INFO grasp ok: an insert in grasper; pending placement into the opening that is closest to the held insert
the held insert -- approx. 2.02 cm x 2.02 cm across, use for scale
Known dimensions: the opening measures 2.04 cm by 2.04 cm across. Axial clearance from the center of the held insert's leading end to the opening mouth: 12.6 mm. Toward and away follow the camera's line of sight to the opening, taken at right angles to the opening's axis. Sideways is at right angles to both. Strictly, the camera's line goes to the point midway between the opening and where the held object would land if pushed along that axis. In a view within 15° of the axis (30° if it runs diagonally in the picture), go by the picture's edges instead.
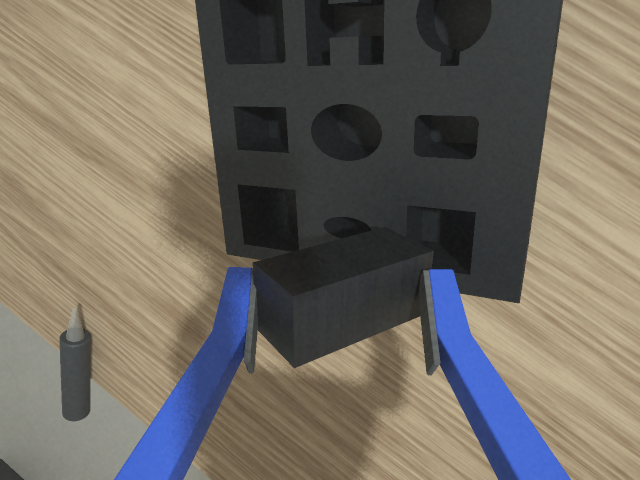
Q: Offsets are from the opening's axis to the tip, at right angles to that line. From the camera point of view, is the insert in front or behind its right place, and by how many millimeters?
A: Behind, 8 mm
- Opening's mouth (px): (438, 240)
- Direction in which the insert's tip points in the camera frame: [0.83, -0.22, 0.51]

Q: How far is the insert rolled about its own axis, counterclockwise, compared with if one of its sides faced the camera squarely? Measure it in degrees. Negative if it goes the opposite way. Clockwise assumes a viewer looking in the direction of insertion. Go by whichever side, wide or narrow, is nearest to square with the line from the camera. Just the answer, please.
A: -36

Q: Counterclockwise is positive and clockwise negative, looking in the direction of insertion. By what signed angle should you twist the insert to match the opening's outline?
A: +3°
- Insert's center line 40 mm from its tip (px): (288, 308)
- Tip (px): (405, 269)
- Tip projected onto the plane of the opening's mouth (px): (415, 252)
